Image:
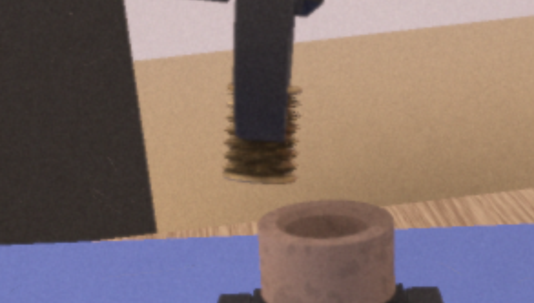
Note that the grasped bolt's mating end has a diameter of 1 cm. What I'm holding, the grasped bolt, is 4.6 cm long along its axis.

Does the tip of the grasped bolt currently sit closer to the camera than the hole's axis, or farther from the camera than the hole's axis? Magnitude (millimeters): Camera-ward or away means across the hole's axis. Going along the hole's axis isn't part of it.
1.4 mm farther

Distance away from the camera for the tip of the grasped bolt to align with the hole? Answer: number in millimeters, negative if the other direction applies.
-1.4
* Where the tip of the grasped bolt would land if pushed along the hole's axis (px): (261, 221)
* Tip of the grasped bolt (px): (259, 179)
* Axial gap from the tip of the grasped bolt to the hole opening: 5.7 mm
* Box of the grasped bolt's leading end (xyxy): [221, 174, 296, 184]
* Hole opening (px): (325, 221)

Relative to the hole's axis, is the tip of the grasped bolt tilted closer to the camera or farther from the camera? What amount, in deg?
10 degrees closer

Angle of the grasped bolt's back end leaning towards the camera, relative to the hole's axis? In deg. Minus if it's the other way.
-10

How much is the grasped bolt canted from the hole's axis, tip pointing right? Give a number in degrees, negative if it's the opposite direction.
-7

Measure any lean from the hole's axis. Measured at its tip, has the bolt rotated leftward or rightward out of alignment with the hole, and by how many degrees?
Leftward, 7°
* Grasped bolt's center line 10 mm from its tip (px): (264, 100)
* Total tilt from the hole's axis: 12 degrees
